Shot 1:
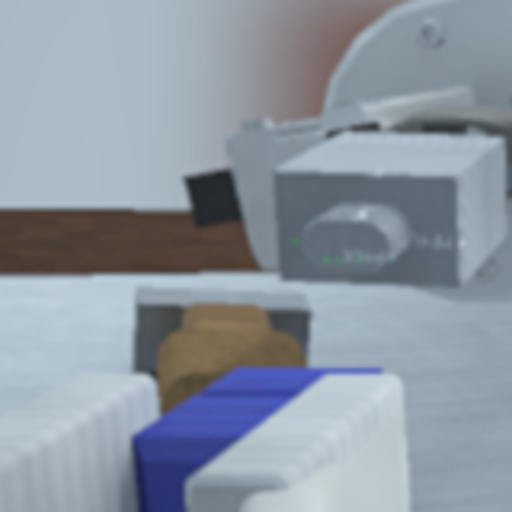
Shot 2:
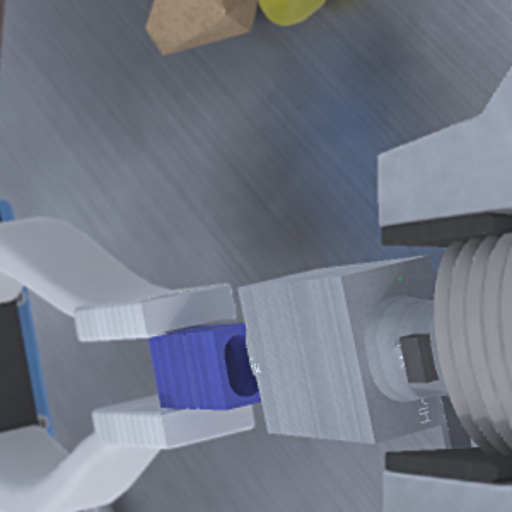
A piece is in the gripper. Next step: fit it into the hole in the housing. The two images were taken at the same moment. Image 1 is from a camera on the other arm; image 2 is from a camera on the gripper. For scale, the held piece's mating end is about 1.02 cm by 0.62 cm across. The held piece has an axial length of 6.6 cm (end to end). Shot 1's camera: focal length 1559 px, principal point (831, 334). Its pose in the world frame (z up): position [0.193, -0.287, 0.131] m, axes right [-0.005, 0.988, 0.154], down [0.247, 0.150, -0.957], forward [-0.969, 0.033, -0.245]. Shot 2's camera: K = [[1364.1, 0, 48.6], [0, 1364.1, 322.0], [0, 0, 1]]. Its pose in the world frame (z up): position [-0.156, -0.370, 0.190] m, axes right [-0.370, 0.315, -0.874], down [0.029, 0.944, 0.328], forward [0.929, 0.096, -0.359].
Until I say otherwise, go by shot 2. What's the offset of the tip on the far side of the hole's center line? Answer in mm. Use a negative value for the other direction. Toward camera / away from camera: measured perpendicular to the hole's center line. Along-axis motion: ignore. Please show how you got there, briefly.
Shot 2: tip at (265, 350), hole at (243, 365)
Shot 1: tip at (346, 246), hole at (314, 415)
Let g be the gap along the axis, d the offset away from shot 2's camera, and s the offset downward in shot 2
s ≈ -2.3 mm
In shot 2 it looks 3.3 mm out along the axis: 0.52 g + 0.85 d + 0.01 s = 3.3
In shot 1 it looks 14.8 mm out along the axis: 0.4 g - 0.45 d + 0.8 s = 14.8
Solving: g = 27.2 mm, d = -12.8 mm
Answer: -12.8
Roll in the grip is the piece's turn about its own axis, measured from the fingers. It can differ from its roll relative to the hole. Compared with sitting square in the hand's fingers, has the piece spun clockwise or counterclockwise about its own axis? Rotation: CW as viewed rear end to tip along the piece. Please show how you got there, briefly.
Across its tip, its midline runs from (258, 319) to (272, 381)
Square in the fingers, that would run from (265, 318) to (265, 382)
So it's rolled about 12° counterclockwise
Answer: counterclockwise
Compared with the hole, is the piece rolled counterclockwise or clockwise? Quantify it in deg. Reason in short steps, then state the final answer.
Across its tip, its midline runs from (258, 319) to (272, 381)
Matched to the hole, that would run from (259, 319) to (271, 382)
So it's rolled about 2° counterclockwise
Answer: counterclockwise, 2 deg
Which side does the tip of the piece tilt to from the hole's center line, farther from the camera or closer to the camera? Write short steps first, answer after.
Tip at (265, 350)
50 mm back along its center line: (473, 347)
If it were straight, that would be at (499, 341)
The difference has a component of 24.7 px closer to the camera
At about 6.8 px/mm, that's 24.7 / 6.8 = 3.6 mm
Its rear end leans asin(3.6 / 50) = 4° that way, so its tip points farther from the camera
Answer: farther
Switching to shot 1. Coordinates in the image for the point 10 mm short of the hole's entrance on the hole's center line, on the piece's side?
(346, 389)
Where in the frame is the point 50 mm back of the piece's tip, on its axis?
(451, 164)
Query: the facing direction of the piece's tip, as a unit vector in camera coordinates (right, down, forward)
[0.00, 0.29, -0.96]
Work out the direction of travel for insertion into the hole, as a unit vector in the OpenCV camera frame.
[0.00, 0.22, -0.98]
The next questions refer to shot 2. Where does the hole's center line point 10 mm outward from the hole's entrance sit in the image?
(275, 364)
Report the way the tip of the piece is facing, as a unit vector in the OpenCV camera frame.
[-0.33, 0.03, 0.94]
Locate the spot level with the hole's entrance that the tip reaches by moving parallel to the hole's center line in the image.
(177, 354)
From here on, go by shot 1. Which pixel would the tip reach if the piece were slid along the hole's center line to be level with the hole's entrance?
(259, 291)
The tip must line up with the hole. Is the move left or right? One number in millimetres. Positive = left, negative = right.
-4.4
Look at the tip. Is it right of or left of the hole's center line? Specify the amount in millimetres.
left, 4.4 mm
